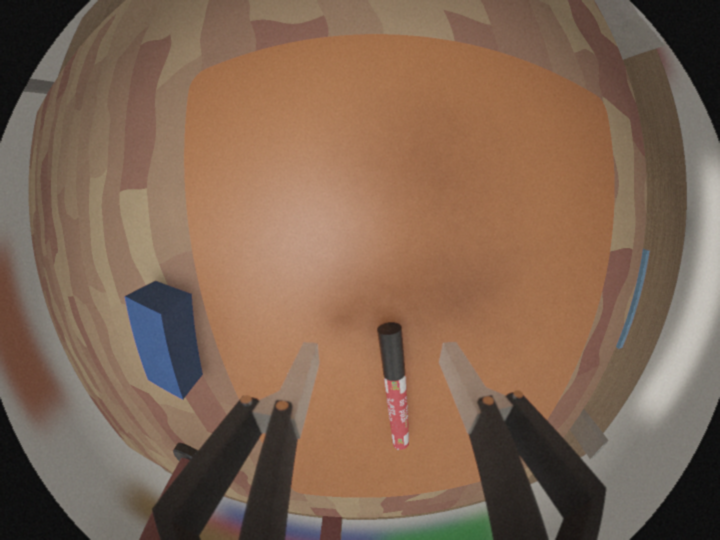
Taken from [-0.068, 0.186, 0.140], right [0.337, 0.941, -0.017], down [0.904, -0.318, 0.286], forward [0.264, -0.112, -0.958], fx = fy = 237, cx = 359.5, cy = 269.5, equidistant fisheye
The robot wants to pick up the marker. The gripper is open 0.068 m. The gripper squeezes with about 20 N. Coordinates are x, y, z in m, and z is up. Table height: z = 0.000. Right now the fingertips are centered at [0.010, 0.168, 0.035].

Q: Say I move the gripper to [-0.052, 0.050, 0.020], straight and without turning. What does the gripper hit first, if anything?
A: The plastic block
